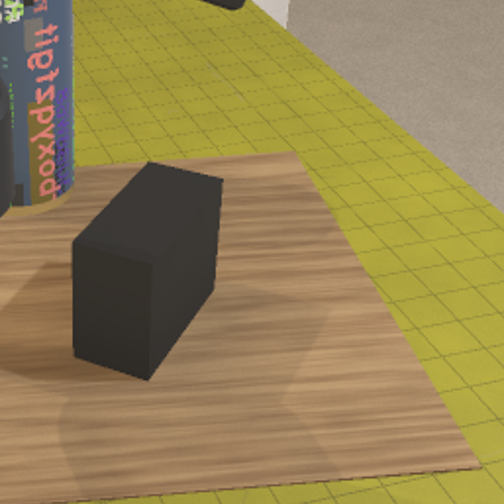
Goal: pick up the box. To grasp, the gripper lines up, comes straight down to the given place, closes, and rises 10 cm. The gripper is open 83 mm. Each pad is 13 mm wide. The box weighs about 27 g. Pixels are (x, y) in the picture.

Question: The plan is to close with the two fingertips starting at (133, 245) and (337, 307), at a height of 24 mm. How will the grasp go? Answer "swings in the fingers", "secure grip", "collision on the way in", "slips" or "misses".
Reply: collision on the way in
